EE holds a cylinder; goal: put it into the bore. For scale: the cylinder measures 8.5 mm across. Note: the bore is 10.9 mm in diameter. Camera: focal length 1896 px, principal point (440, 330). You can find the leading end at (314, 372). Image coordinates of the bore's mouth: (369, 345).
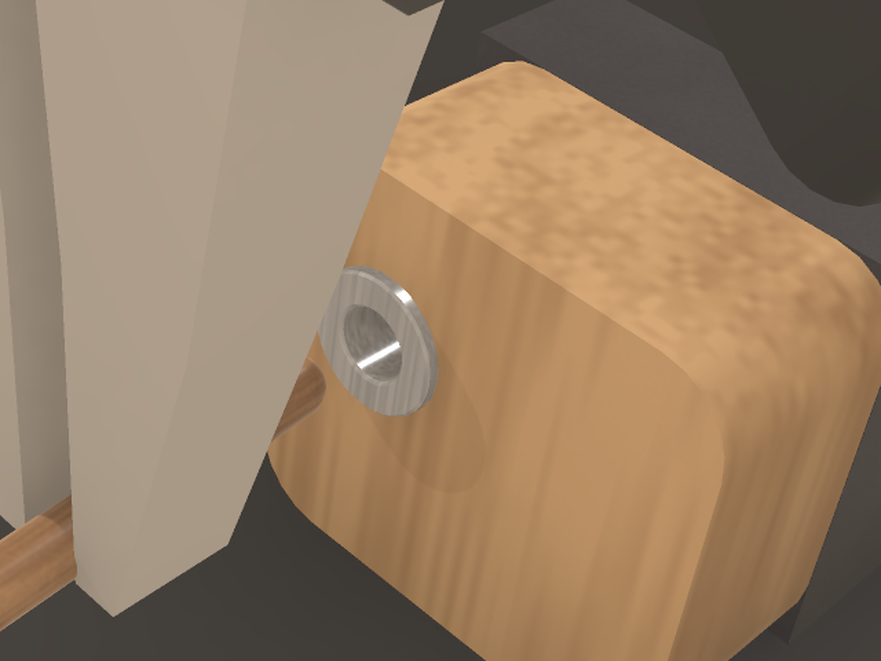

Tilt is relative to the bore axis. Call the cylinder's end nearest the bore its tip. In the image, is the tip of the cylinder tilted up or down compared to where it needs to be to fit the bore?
up
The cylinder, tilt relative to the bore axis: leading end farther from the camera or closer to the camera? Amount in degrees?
farther, 2.8°
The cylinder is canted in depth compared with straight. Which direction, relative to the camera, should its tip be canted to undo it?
Toward the camera
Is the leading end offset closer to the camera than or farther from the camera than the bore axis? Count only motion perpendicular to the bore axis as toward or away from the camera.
farther
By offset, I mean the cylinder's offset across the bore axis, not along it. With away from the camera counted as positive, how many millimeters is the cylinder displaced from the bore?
2 mm
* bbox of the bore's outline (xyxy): [341, 307, 399, 382]
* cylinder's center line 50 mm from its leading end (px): (25, 567)
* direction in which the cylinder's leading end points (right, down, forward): [0.61, -0.43, 0.66]
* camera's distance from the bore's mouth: 25.3 cm
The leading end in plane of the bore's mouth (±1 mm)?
no
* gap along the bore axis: 8 mm
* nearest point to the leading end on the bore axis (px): (324, 370)
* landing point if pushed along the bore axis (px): (359, 347)
